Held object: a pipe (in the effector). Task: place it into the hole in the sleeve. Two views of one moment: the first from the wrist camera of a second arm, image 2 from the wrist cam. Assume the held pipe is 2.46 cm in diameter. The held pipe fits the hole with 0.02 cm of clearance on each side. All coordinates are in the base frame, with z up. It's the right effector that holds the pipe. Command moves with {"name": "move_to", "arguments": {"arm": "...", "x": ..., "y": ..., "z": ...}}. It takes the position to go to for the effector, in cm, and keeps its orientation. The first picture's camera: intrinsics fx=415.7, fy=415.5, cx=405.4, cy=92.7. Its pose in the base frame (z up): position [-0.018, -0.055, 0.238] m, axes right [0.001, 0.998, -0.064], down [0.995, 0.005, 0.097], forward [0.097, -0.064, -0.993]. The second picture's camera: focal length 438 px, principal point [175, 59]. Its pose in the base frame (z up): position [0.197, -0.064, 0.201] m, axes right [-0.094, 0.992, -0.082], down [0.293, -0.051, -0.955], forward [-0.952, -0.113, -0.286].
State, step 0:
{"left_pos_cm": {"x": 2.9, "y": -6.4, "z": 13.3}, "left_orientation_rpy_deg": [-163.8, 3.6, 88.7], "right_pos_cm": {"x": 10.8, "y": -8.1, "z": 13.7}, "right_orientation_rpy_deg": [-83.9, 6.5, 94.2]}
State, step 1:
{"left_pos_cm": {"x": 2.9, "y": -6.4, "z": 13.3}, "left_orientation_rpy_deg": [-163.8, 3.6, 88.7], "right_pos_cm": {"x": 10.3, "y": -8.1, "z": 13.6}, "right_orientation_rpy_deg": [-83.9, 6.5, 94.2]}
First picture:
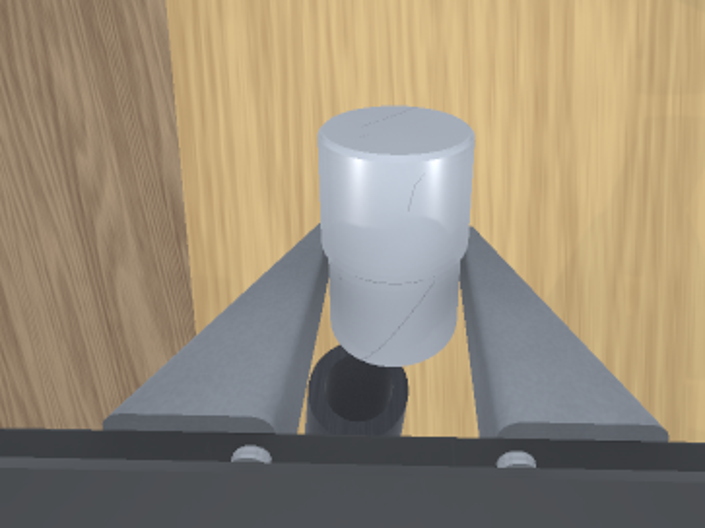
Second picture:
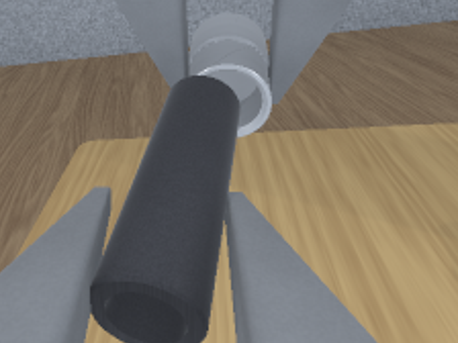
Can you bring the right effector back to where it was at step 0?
{"name": "move_to", "arguments": {"arm": "right", "x": 10.8, "y": -8.1, "z": 13.7}}
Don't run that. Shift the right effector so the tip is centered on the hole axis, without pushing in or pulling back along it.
{"name": "move_to", "arguments": {"arm": "right", "x": 10.2, "y": -7.3, "z": 12.8}}
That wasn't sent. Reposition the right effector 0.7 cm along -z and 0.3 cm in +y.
{"name": "move_to", "arguments": {"arm": "right", "x": 10.3, "y": -7.8, "z": 12.9}}
